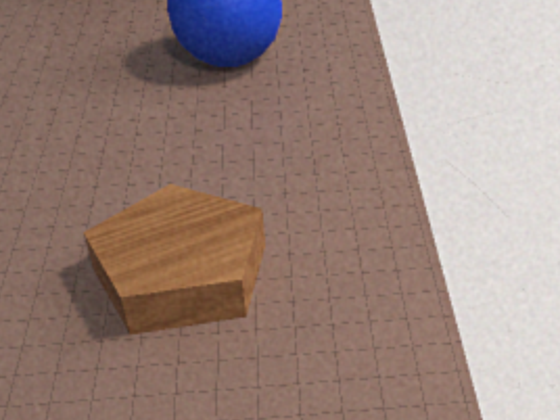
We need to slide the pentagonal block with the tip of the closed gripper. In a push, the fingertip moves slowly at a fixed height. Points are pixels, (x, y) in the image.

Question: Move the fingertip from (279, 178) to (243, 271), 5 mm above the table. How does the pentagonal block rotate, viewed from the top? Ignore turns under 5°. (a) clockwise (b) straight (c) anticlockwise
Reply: a

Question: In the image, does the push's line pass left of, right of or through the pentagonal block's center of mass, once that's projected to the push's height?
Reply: Right of it

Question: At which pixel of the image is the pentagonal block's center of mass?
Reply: (179, 256)
